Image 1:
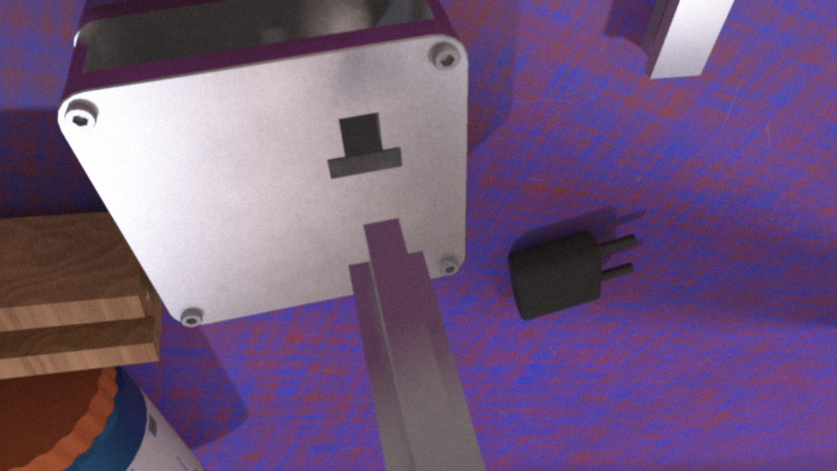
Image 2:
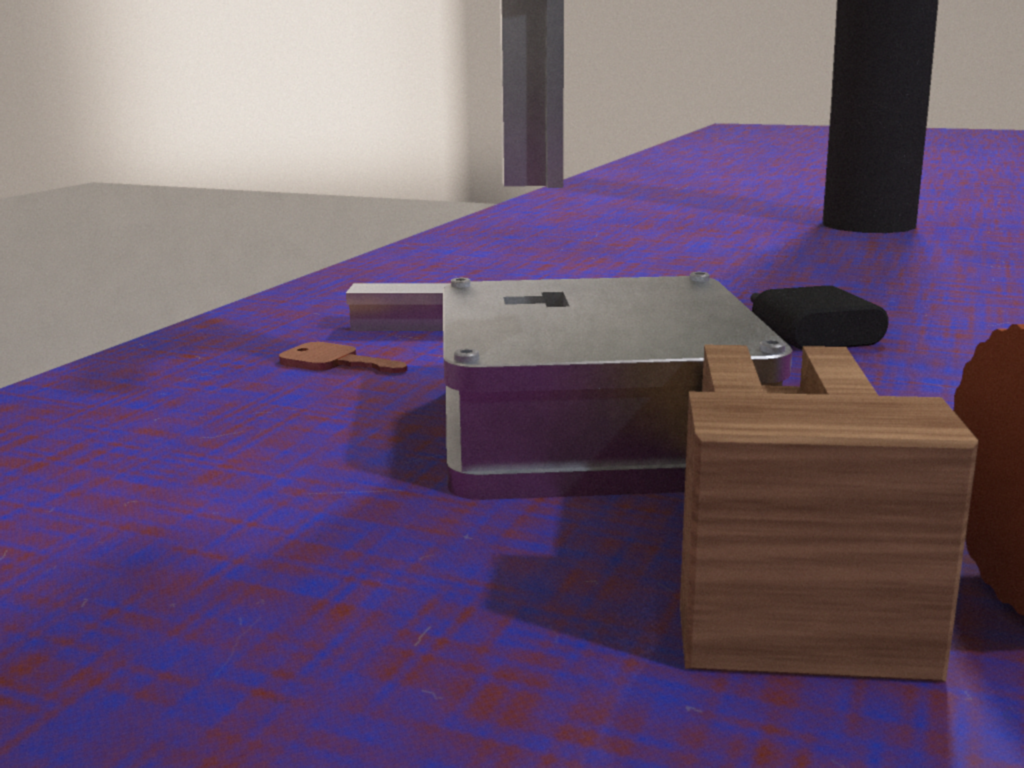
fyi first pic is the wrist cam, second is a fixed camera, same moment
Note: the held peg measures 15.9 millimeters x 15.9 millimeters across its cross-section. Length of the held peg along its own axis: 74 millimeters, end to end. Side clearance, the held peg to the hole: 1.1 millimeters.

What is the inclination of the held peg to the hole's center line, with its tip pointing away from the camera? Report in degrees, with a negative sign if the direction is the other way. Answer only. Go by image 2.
0
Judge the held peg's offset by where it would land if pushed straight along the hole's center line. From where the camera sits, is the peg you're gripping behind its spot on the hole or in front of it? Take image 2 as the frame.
In front
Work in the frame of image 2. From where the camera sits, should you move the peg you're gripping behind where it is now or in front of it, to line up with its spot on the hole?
Behind
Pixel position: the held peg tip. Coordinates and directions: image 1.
(384, 247)
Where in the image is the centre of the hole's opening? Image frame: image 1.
(362, 145)
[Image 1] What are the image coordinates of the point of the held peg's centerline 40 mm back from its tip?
(426, 427)
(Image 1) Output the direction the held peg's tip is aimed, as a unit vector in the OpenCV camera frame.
[-0.21, -0.73, 0.65]
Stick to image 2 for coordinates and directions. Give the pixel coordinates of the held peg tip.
(531, 184)
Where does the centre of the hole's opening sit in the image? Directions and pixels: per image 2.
(535, 299)
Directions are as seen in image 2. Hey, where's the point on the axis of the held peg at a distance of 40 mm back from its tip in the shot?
(531, 33)
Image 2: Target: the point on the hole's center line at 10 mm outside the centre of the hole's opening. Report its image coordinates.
(535, 265)
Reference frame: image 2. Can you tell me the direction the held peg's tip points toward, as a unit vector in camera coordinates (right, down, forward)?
[0.01, 0.95, 0.31]
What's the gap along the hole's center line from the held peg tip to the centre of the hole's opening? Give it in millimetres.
33.2 mm
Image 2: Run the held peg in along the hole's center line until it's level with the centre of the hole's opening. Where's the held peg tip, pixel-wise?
(532, 300)
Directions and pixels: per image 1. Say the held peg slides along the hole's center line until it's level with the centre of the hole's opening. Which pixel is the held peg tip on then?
(359, 143)
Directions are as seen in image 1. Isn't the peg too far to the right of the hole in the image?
No
